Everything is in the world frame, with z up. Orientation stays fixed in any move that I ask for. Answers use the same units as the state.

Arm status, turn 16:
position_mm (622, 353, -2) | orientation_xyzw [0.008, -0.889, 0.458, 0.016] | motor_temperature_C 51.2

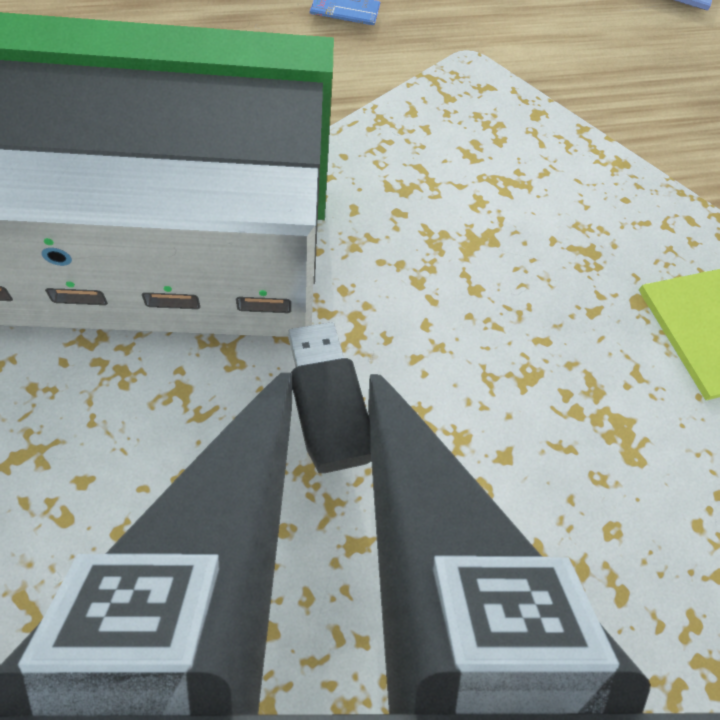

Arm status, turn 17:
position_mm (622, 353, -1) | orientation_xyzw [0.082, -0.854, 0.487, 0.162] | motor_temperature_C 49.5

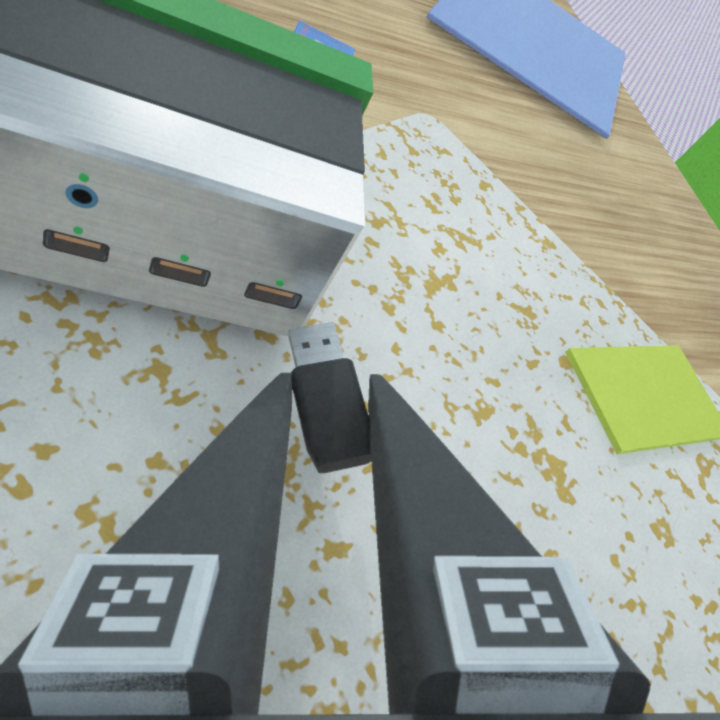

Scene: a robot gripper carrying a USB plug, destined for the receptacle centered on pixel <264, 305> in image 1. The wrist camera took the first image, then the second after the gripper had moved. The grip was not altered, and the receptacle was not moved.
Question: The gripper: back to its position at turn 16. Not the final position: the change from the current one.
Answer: (0, 0, -1)
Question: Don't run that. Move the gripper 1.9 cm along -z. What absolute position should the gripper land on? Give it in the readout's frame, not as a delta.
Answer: (622, 353, -20)
